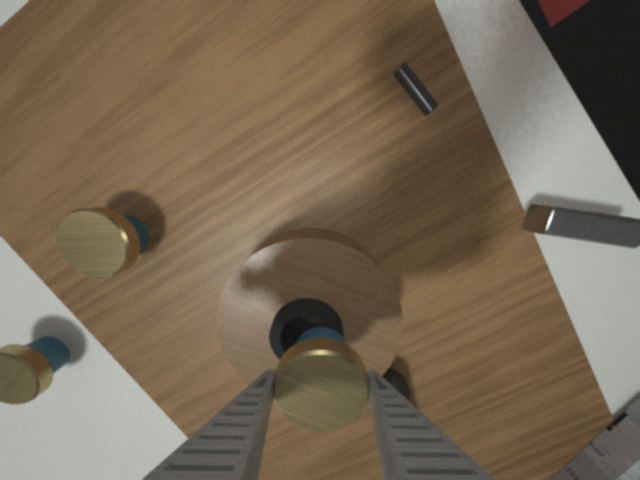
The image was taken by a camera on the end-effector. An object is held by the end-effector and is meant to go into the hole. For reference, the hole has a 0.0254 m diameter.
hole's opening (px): (306, 339)
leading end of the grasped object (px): (321, 350)
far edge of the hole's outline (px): (305, 361)
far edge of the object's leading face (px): (319, 372)
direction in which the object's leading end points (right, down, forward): [0.01, -0.23, 0.97]
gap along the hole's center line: 7.1 mm
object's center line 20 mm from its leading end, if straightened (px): (321, 386)
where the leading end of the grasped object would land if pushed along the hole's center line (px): (321, 340)

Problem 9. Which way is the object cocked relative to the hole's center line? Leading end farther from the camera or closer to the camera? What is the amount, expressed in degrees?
0°

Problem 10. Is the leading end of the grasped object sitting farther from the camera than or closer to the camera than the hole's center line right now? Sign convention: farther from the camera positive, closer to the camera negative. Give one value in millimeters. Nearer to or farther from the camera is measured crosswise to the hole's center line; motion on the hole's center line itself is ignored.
0.2

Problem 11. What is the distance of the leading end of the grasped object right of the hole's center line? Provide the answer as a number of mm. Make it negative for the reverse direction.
7.2

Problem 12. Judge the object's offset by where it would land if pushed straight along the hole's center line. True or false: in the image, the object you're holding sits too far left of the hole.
False
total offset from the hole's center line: 7.2 mm
